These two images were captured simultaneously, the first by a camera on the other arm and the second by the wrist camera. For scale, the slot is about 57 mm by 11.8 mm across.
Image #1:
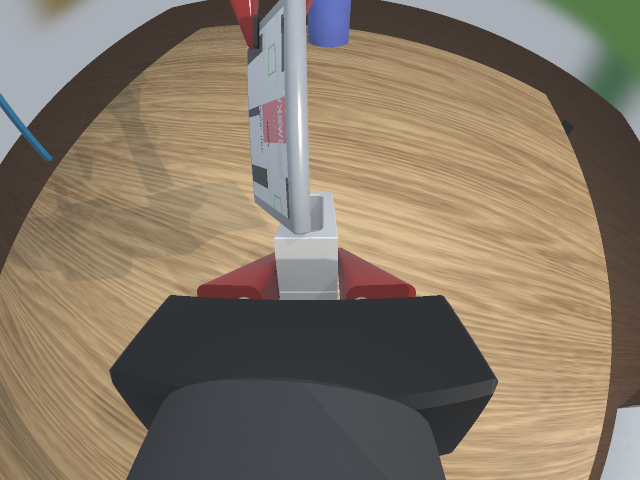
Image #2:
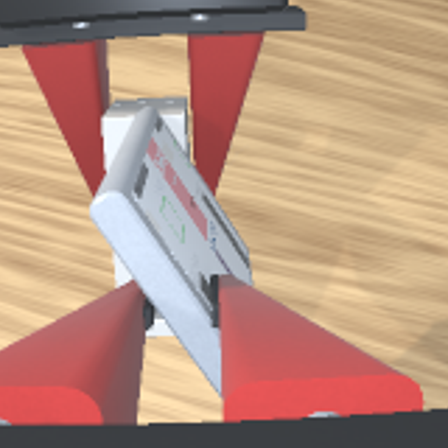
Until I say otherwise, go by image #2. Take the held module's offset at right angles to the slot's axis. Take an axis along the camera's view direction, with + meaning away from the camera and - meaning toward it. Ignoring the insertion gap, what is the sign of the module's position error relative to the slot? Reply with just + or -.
-
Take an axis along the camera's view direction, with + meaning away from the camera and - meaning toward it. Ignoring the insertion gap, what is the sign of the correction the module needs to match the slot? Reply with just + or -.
+
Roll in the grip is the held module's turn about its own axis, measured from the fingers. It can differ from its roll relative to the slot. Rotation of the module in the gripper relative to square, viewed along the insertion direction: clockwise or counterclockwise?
Counterclockwise
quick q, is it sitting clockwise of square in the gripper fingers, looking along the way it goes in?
no
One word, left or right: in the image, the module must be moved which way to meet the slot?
left
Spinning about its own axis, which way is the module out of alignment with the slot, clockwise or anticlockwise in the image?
It's out anticlockwise.
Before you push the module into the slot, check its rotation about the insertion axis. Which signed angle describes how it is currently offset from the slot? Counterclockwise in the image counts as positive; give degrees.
+30°
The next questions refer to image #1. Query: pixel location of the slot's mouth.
(310, 209)
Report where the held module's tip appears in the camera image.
(277, 214)
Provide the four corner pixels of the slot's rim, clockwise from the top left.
(302, 194), (322, 194), (322, 231), (290, 231)
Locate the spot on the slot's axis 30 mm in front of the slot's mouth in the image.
(308, 145)
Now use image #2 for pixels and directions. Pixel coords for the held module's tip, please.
(192, 186)
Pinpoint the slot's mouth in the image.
(150, 232)
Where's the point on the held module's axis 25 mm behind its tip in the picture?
(191, 214)
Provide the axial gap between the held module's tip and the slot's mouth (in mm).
2.2
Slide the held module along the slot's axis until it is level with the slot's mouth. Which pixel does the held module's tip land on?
(193, 184)
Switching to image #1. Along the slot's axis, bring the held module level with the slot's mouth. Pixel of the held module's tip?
(278, 219)
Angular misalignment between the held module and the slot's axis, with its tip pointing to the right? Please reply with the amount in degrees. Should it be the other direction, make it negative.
0
